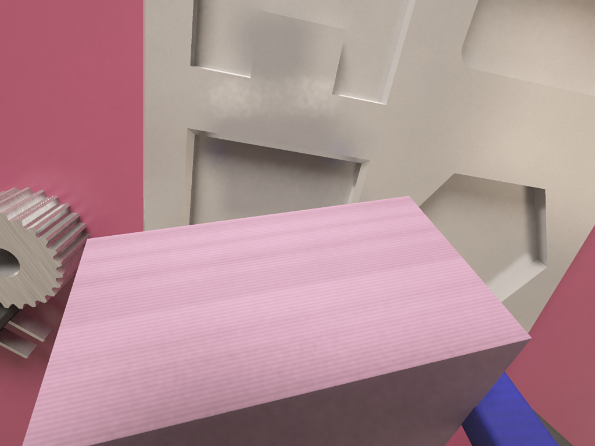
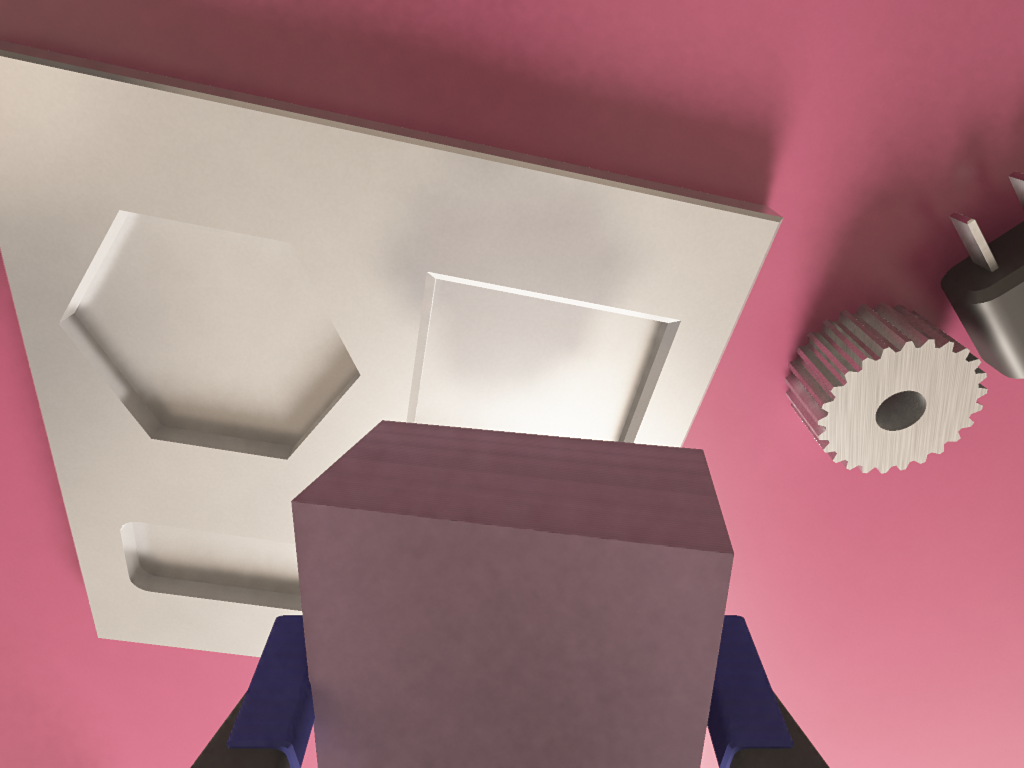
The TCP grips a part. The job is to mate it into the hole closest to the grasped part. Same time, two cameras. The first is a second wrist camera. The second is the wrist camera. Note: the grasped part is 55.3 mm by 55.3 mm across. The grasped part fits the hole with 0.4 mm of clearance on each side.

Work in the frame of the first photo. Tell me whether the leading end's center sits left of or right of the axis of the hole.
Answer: Right
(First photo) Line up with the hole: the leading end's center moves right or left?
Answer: Left
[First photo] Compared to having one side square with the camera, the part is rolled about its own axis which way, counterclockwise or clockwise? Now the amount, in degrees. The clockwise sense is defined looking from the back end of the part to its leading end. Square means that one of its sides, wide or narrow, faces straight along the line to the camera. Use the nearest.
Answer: 6 degrees clockwise
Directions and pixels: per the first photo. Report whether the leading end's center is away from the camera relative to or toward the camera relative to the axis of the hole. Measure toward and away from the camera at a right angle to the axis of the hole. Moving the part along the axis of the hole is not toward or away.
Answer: Toward
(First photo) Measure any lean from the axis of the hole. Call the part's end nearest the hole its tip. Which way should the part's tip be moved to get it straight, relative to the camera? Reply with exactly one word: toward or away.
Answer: away
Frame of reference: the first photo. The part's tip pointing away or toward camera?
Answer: toward
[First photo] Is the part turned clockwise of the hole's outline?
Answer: No.
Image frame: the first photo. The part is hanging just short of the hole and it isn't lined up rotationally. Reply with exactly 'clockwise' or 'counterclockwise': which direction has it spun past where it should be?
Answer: counterclockwise
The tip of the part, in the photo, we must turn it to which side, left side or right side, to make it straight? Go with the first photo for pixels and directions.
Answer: right
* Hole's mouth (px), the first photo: (268, 226)
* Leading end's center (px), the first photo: (267, 313)
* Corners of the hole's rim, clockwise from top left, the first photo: (193, 135), (363, 164), (326, 298), (184, 281)
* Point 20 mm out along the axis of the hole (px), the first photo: (266, 255)
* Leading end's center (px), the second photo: (530, 572)
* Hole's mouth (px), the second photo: (528, 404)
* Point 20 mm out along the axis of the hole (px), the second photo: (531, 452)
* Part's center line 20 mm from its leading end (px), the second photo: (509, 648)
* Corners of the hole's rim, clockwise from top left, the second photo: (434, 281), (670, 326), (603, 501), (407, 471)
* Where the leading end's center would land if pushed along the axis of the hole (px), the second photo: (524, 416)
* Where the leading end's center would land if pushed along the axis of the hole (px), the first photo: (270, 217)
